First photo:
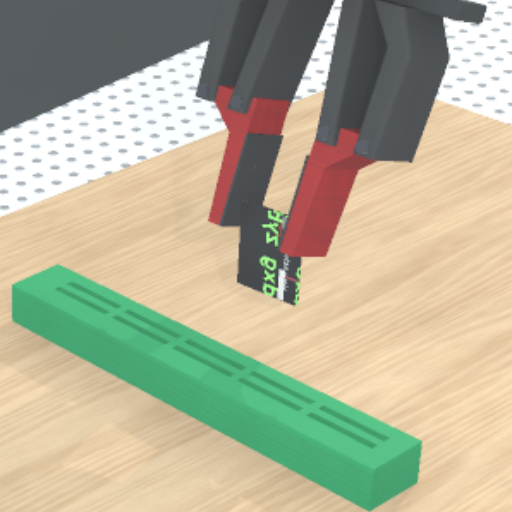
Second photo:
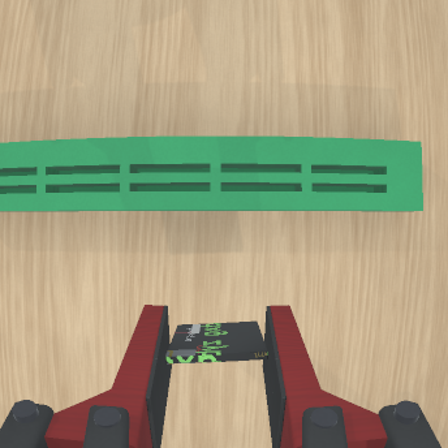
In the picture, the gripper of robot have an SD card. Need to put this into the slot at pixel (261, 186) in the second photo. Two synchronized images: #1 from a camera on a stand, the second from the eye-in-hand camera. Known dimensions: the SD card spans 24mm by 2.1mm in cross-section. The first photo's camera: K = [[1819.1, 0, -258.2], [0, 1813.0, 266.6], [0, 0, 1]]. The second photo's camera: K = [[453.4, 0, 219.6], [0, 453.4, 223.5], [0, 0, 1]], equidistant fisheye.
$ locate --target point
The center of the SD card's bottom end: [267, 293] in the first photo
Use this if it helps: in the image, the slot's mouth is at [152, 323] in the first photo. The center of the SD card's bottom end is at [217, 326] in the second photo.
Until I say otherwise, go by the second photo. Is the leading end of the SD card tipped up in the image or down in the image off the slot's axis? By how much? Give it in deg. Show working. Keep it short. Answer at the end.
Leading end at [217, 326]
30 mm back along its center line: [216, 355]
If it were straight, that would be at [216, 355]
The difference has a component of 0.0 px down in the image
At about 3.95 px/mm, that's 0.0 / 3.95 = 0.0 mm
Its rear end leans asin(0.0 / 30) = 0° that way
Answer: 0°
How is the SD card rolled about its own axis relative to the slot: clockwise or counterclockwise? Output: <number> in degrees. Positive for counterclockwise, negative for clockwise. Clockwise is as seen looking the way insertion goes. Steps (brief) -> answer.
Across its leading end, its midline runs from [178, 327] to [257, 324]
Matched to the slot, that would run from [178, 326] to [257, 326]
So it's rolled about 3° counterclockwise
Answer: 3
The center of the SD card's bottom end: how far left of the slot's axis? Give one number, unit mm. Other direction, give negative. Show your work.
Leading end at [217, 326], slot at [261, 186]
Gap along the axis ≈ 1.0 mm
Pushed straight in, it lands at [217, 325]
Its miss has a component of 44.0 px left
Scale that way ≈ 3.33 px/mm
Offset = 44.0 / 3.33 = 13.2 mm
Answer: 13.2
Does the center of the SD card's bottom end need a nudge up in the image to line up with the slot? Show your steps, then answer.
Leading end at [217, 326], slot at [261, 186]
Gap along the axis ≈ 1.0 mm
Pushed straight in, it lands at [217, 325]
Its miss has a component of 139.6 px down in the image
Scale that way ≈ 3.32 px/mm
Offset = 139.6 / 3.32 = 42.0 mm
Answer: Yes
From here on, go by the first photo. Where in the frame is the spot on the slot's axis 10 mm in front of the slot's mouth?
[153, 298]
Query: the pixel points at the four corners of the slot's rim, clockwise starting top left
[123, 311], [128, 309], [182, 335], [176, 338]
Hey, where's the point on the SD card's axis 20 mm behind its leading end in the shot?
[270, 242]
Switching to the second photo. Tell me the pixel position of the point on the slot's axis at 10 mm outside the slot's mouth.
[264, 184]
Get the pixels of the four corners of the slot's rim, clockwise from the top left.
[220, 182], [301, 182], [301, 191], [220, 191]
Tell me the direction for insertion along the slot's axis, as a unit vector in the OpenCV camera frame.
[0.00, -0.01, 1.00]
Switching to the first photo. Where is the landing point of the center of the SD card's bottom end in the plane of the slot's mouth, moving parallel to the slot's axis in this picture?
[267, 295]
